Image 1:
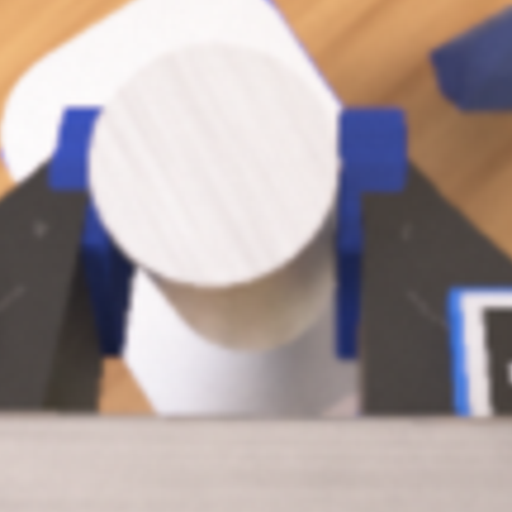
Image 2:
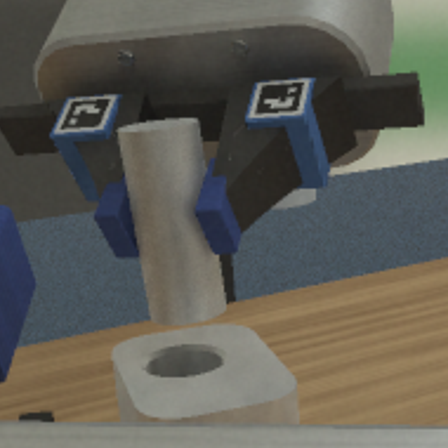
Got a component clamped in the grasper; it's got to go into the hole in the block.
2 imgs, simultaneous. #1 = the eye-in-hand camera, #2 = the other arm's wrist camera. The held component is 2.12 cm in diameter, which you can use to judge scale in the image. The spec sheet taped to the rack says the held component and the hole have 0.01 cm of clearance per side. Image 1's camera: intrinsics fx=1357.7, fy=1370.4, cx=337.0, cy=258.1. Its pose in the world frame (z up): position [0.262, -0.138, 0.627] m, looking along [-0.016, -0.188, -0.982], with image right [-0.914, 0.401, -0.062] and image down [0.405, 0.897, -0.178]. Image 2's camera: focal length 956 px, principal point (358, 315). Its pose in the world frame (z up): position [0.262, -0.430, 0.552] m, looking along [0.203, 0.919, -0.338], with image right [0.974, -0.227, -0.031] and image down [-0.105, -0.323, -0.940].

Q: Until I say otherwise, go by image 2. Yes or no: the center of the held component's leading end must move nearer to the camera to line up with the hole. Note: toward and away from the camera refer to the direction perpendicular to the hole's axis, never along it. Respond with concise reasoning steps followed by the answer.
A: Image 2: tip at (188, 312), hole at (184, 360)
Image 1: tip at (248, 265), hole at (260, 230)
Let g be the gap along the axis, d the offset away from image 2's camera, and s the offset to the right in image 2
s ≈ 2.5 mm
In image 2 it looks 13.1 mm out along the axis: 0.93 g + 0.37 d = 13.1
In image 1 it looks -3.0 mm out along the axis: 0.23 g - 0.96 d + 0.14 s = -3.0
Solving: g = 11.6 mm, d = 6.3 mm
Final answer: Yes
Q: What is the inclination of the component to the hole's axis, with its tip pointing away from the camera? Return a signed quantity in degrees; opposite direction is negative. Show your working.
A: If it were straight, the component would be seen about 71° from end-on
It's seen about 73° from end-on
Its tail end leans 73 - 71 = 2° further from the camera, so its tip points nearer to the camera
Final answer: -2
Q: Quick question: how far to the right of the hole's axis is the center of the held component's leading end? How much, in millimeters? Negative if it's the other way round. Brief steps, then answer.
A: Tip at (188, 312), hole at (184, 360)
Gap along the axis ≈ 11.6 mm
Pushed straight in, it lands at (192, 351)
Its miss has a component of 9.2 px to the right
Scale that way ≈ 3.62 px/mm
Offset = 9.2 / 3.62 = 2.5 mm
Final answer: 2.5
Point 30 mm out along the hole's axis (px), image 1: (228, 176)
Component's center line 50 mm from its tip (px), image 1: (216, 167)
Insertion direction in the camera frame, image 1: [0.06, 0.18, 0.98]
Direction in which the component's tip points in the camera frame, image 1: [-0.01, 0.18, 0.98]
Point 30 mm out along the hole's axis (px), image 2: (173, 256)
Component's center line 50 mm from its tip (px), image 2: (159, 133)
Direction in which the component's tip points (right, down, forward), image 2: [0.10, 0.94, 0.32]
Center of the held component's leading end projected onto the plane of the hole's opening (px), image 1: (259, 281)
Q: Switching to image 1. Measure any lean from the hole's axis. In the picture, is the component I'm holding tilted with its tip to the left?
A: Yes
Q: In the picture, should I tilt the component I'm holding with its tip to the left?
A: No
